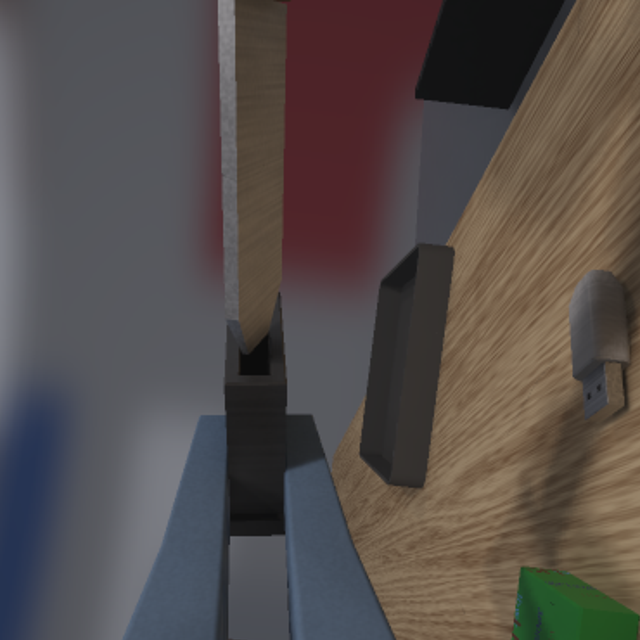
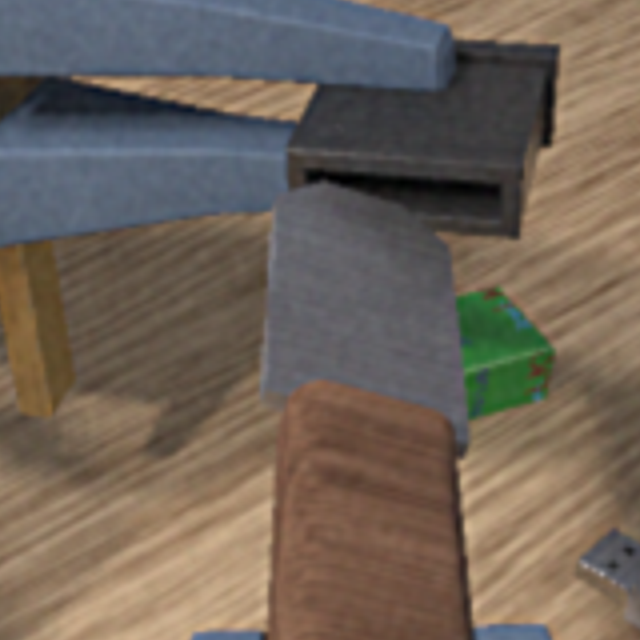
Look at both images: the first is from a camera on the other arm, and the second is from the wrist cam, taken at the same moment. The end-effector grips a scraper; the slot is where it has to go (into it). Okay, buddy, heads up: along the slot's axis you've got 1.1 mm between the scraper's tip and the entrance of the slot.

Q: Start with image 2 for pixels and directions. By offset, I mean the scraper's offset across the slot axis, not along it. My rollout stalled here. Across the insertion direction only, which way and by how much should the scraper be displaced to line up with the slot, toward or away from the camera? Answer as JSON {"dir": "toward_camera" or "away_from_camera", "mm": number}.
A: {"dir": "toward_camera", "mm": 2}
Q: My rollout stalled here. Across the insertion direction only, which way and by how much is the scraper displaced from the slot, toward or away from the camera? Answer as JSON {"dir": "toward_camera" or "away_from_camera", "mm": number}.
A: {"dir": "away_from_camera", "mm": 2}
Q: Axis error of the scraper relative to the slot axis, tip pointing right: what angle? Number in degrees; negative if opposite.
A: -11
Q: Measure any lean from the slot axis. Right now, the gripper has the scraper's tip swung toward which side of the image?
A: Left
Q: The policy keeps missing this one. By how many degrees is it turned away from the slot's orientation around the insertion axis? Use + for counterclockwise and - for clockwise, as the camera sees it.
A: -19°
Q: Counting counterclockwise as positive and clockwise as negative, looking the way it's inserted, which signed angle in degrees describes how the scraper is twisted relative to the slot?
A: -19°
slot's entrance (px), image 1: [255, 332]
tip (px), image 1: [255, 342]
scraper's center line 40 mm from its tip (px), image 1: [255, 78]
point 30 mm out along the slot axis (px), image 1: [252, 159]
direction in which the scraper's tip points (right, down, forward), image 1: [-0.02, 0.88, 0.48]
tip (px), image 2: [361, 197]
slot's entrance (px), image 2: [402, 195]
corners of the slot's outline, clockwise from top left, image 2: [304, 169], [502, 184], [500, 221], [306, 206]
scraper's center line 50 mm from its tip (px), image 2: [366, 427]
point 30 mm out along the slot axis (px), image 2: [359, 317]
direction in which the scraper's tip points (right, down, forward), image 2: [-0.03, -0.69, 0.73]
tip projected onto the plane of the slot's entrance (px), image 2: [363, 193]
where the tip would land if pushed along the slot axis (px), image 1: [255, 348]
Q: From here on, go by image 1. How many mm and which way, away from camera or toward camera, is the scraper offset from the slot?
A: 5 mm toward the camera.
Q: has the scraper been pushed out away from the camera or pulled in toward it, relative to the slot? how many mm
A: pulled in toward the camera, 5 mm
